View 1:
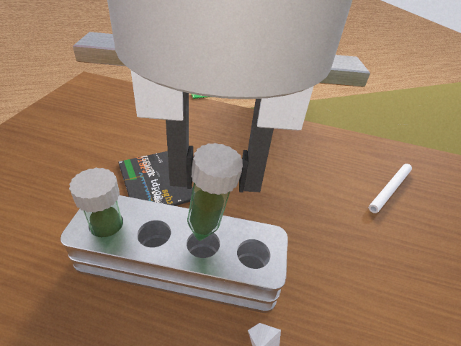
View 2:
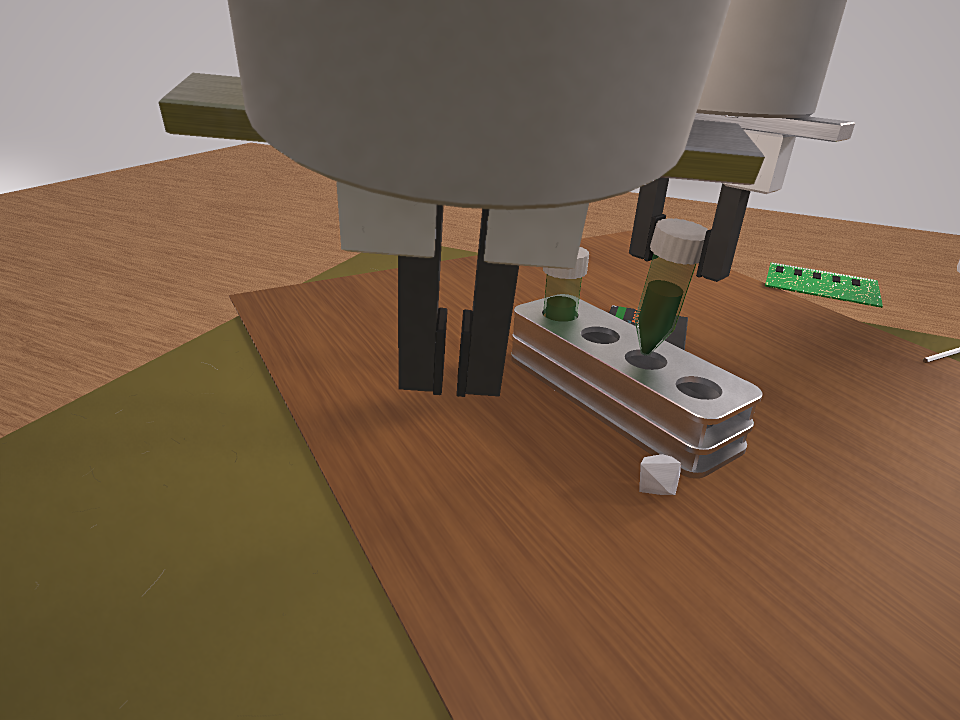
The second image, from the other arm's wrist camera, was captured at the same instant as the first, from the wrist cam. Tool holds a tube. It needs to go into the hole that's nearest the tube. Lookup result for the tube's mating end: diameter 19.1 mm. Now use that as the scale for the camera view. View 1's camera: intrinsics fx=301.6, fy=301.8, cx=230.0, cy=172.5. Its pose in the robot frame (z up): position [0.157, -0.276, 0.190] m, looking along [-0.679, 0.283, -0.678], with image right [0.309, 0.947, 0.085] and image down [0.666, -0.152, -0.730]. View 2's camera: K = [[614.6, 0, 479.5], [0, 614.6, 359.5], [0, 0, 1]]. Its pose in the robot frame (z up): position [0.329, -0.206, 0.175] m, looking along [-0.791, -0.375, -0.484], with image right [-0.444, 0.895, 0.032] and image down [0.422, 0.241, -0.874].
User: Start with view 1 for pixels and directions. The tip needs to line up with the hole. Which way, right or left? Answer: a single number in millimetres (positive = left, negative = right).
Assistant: -2.3
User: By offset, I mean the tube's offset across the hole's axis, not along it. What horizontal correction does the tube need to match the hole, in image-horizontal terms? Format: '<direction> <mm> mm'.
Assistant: right 2.3 mm
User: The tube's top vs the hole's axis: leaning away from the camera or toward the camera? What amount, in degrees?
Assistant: Toward, 1.6 deg
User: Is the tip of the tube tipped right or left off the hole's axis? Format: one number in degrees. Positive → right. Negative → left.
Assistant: -7.0
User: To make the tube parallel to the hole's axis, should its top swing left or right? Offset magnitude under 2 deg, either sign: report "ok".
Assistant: Left
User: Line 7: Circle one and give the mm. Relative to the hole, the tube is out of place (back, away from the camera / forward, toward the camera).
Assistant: Back, away from the camera, 3.3 mm
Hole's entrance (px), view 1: (203,243)
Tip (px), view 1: (199,237)
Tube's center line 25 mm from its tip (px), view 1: (205,212)
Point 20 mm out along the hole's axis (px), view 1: (204,223)
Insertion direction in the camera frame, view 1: [-0.09, 0.73, 0.68]
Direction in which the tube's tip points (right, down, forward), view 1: [-0.21, 0.70, 0.68]
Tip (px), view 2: (645,353)
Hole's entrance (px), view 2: (645,359)
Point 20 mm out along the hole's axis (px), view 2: (652,322)
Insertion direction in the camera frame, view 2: [-0.03, 0.87, 0.48]
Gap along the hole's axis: 1.4 mm
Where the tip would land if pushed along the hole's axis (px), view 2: (644,355)
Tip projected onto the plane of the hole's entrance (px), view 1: (199,238)
